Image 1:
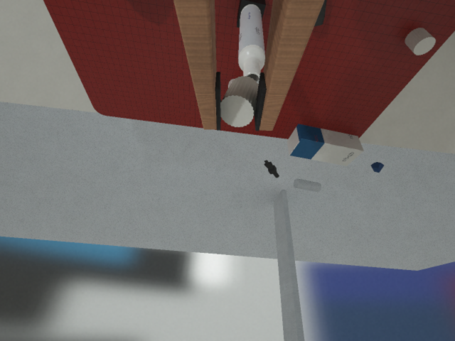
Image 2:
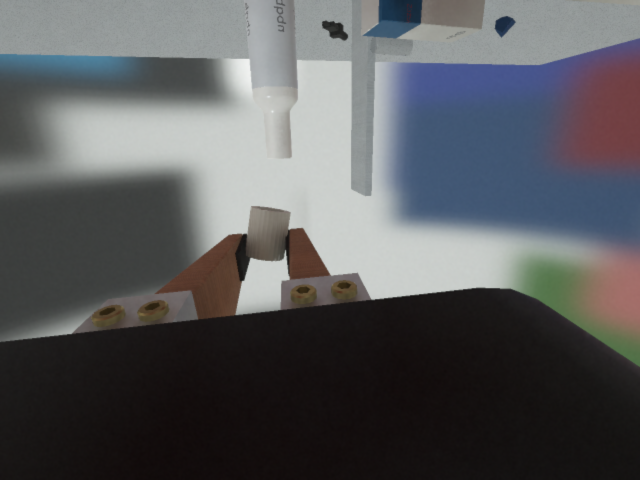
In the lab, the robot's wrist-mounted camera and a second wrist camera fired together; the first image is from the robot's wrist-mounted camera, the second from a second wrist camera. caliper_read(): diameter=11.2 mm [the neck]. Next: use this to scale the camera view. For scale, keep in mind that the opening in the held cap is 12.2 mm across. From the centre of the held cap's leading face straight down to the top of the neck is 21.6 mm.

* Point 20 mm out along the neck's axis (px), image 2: [282, 202]

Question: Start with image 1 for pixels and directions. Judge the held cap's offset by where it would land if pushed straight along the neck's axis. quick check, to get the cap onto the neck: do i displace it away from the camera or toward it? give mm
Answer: away from the camera, 6.8 mm

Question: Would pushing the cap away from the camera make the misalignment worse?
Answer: No
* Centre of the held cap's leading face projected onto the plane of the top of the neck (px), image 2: [267, 159]
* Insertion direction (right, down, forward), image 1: [0.05, -0.81, 0.58]
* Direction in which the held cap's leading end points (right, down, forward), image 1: [0.25, -0.71, 0.66]
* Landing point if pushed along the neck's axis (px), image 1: [244, 70]

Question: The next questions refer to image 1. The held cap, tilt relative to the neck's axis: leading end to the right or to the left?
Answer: Right

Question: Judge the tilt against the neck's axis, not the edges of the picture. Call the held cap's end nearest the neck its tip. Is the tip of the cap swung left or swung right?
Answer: It's swung right.
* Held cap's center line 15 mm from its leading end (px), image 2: [266, 241]
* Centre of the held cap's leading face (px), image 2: [271, 209]
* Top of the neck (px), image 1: [252, 80]
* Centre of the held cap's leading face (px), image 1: [244, 91]

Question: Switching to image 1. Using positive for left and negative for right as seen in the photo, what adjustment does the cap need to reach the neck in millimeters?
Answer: -4.5 mm
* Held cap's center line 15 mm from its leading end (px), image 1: [238, 105]
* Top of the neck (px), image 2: [279, 158]

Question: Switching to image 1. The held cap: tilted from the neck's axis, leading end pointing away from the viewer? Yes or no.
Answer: Yes

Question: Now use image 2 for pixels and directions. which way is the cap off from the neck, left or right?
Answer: left

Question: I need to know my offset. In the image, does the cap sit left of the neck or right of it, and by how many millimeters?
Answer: Left of it, 5.4 mm
